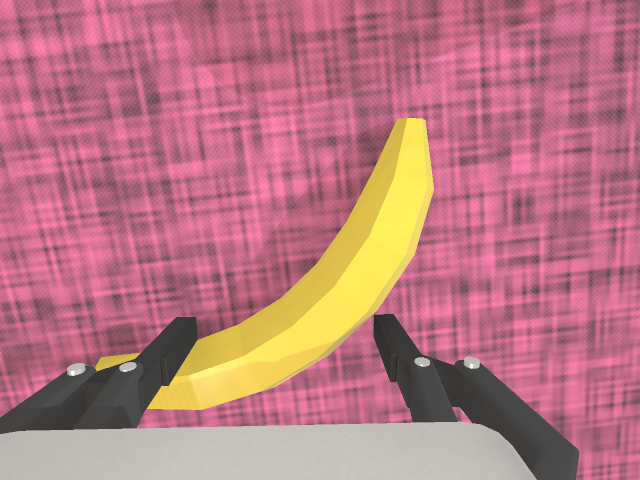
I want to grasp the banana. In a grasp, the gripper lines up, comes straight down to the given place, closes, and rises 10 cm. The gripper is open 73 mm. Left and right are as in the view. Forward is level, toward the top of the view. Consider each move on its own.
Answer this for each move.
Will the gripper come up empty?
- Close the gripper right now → Yes.
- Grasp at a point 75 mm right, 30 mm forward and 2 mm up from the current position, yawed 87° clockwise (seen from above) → Yes.
